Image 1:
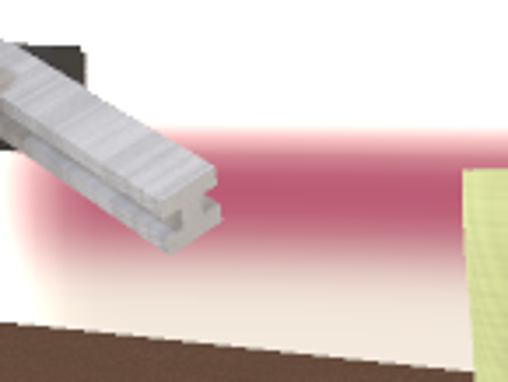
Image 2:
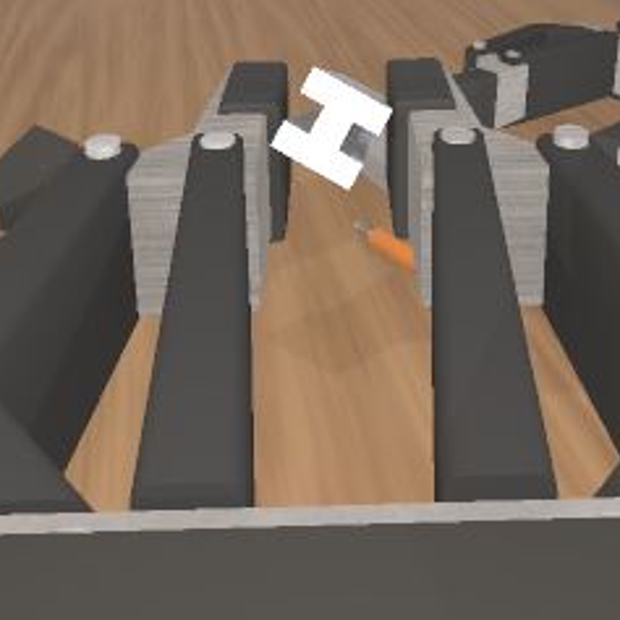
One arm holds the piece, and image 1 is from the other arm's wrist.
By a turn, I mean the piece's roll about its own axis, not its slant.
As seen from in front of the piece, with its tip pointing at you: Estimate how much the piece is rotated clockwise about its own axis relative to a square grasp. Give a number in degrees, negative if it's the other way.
-29.9

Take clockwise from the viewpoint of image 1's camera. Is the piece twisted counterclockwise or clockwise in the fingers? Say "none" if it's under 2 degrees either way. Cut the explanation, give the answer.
counterclockwise

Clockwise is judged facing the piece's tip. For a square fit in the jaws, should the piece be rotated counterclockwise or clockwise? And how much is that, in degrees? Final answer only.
clockwise, 29.9 degrees

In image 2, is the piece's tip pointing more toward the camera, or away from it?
away
